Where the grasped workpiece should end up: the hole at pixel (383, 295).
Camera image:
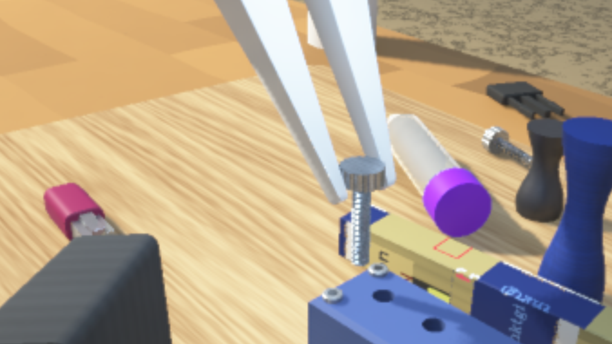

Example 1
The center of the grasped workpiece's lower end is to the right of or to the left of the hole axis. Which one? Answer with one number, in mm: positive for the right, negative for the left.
-8.2
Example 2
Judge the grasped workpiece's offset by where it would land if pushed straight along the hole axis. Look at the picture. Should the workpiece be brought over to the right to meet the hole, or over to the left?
right
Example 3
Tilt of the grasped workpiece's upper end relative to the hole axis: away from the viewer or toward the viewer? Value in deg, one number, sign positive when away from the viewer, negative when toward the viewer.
1
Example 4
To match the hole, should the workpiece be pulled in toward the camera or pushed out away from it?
Pulled in
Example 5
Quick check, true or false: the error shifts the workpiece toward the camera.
False
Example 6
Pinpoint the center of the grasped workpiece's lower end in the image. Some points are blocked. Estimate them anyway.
(360, 261)
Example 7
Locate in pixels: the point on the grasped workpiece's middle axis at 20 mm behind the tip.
(361, 206)
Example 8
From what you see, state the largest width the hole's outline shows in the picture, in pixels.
23
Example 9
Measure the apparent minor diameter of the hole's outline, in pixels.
13
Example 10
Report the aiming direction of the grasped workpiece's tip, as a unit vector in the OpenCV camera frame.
[-0.04, 0.91, 0.41]
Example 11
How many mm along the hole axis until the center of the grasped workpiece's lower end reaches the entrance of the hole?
10.5 mm
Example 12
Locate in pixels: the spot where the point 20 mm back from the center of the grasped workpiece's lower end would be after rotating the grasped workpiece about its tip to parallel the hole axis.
(363, 207)
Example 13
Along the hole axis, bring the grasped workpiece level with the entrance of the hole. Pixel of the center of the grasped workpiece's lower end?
(359, 288)
